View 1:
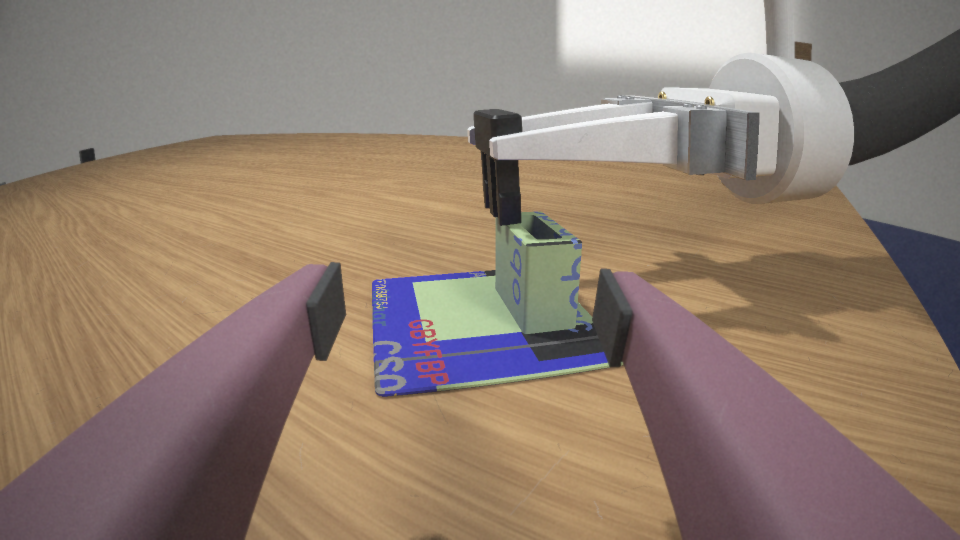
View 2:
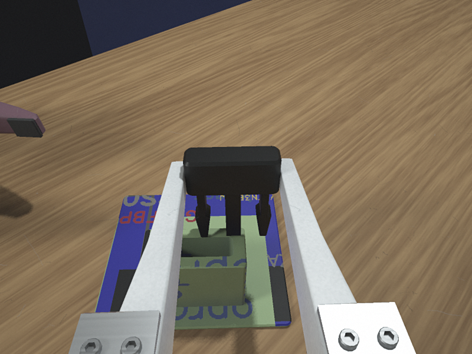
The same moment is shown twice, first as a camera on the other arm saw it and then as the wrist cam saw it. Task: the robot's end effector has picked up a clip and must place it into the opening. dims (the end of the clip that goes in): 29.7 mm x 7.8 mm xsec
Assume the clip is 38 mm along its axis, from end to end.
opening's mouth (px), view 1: [535, 226]
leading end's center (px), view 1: [501, 214]
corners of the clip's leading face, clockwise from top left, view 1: [484, 206], [503, 204], [521, 223], [500, 225]
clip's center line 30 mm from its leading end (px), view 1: [496, 134]
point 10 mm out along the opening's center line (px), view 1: [536, 198]
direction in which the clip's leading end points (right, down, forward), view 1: [0.07, 0.92, 0.39]
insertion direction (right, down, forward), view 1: [0.00, 0.93, 0.36]
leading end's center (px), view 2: [233, 229]
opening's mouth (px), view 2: [194, 247]
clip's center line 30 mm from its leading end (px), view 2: [232, 172]
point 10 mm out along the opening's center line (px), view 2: [192, 231]
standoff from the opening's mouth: 1 mm
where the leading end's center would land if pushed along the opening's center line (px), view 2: [233, 230]
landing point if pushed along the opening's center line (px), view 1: [501, 216]
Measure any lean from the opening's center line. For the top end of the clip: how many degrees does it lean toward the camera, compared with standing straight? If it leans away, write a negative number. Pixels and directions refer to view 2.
-4.2°
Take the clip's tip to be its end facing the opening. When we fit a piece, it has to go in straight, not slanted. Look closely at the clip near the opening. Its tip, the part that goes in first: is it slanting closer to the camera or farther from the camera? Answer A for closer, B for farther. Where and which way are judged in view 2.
A
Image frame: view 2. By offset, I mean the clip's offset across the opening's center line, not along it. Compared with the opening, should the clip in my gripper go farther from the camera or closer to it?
It should go closer to the camera.
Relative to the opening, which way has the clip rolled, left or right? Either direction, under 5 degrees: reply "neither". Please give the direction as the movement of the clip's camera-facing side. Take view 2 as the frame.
neither
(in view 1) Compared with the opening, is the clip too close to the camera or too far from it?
Too far
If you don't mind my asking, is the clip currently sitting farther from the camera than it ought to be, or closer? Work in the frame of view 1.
farther
